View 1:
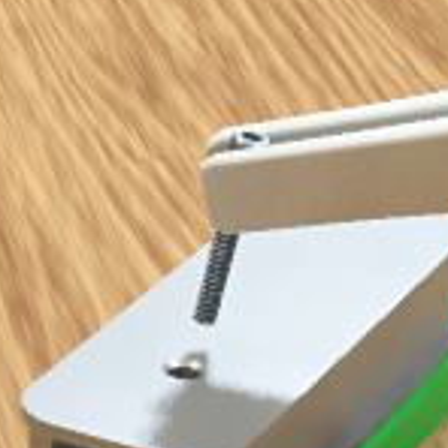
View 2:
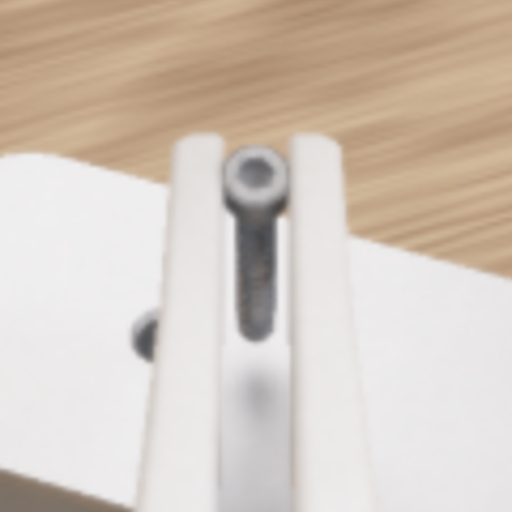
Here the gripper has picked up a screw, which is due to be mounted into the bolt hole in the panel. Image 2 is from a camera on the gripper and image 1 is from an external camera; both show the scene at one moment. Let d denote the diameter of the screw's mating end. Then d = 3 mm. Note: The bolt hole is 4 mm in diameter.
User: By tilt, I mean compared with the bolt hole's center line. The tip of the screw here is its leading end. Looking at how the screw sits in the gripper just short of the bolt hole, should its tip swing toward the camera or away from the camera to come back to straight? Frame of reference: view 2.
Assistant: Its tip should swing 10° toward the camera.
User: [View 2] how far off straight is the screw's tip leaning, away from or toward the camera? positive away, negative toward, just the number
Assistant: +10°
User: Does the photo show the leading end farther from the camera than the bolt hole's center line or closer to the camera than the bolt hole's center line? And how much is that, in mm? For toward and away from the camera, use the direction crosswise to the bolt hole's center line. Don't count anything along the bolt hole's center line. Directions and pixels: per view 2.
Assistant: closer, 1.5 mm
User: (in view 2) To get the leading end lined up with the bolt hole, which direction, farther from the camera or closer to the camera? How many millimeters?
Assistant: farther, 1.5 mm
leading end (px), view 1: (204, 320)
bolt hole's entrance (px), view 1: (184, 369)
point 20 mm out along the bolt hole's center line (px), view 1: (194, 210)
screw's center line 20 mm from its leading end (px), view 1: (244, 168)
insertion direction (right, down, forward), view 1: [-0.05, 0.92, 0.40]
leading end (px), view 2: (256, 325)
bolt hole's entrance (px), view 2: (163, 335)
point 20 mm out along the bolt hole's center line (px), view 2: (156, 172)
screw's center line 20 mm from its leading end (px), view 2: (256, 201)
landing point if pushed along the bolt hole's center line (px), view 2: (255, 350)
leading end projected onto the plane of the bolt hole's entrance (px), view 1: (202, 345)
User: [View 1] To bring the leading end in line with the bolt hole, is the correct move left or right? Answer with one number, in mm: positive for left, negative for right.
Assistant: 1.9
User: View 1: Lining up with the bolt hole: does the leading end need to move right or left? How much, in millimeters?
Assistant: left, 1.9 mm
